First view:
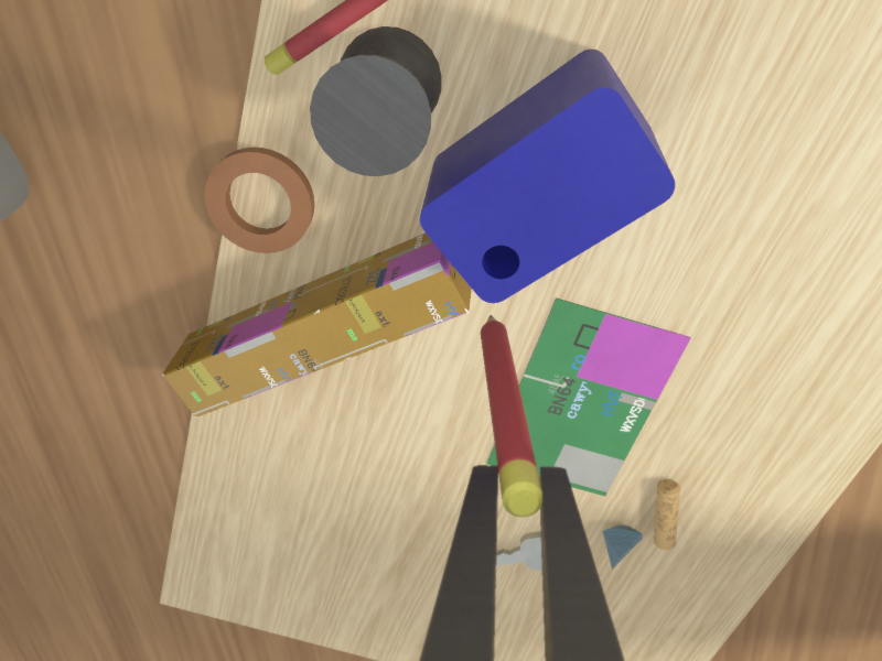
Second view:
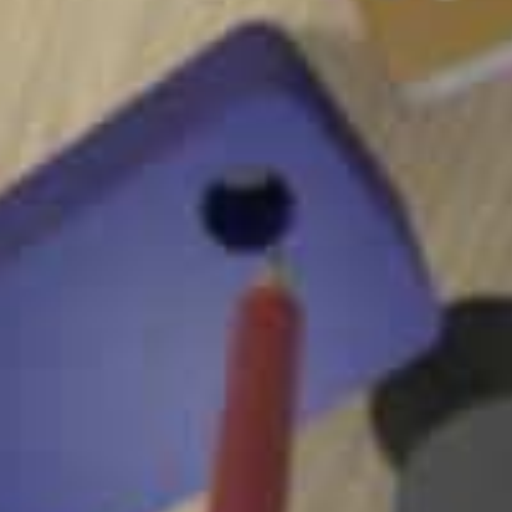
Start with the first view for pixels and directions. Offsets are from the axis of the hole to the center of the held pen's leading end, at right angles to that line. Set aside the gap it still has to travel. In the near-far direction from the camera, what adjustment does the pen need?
Move it nearer the camera.
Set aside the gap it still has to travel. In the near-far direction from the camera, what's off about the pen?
It's too far from the camera.
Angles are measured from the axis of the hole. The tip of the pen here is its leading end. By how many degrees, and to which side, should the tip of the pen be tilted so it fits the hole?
4.6° to the right
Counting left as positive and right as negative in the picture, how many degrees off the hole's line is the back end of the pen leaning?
-4.6°
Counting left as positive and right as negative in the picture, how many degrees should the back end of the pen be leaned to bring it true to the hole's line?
4.6°
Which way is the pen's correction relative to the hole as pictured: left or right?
Right
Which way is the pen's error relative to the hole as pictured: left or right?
Left
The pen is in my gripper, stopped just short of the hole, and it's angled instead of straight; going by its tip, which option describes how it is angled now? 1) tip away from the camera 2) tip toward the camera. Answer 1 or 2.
1
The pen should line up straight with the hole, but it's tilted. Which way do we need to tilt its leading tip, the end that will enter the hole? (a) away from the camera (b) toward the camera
b
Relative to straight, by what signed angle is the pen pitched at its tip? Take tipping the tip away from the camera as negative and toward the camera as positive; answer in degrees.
-11.0°
